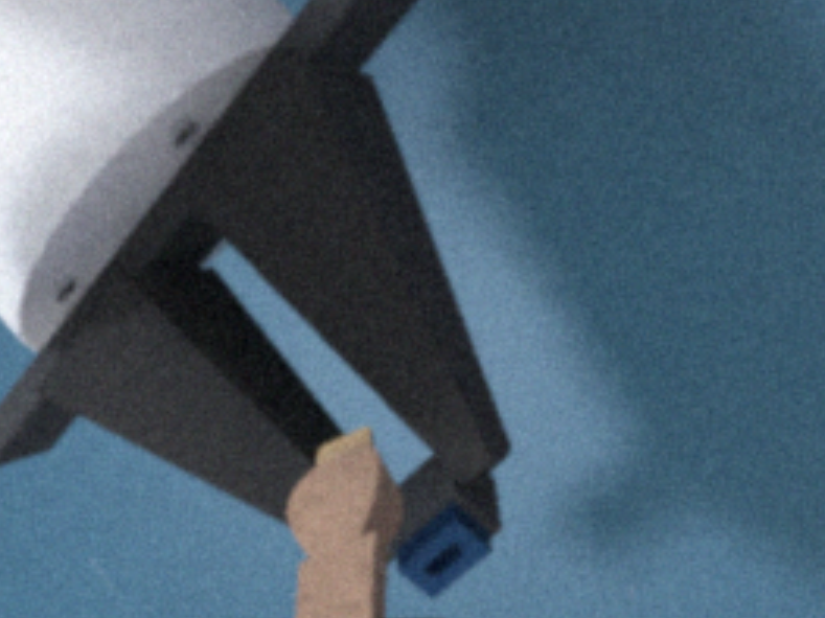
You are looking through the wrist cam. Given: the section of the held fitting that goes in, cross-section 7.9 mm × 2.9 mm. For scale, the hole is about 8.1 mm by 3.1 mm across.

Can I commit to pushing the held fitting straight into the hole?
Not yet. Turn the held fitting 20° counterclockwise, as seen from its back end. Shift the held fitting 14 mm right and 39 mm to the far side. Then guide it straight in.
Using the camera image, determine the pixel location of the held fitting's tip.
(349, 442)
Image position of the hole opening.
(443, 561)
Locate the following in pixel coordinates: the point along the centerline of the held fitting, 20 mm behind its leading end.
(344, 524)
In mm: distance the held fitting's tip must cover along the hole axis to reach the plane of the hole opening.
29 mm
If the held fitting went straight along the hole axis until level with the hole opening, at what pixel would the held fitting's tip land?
(353, 349)
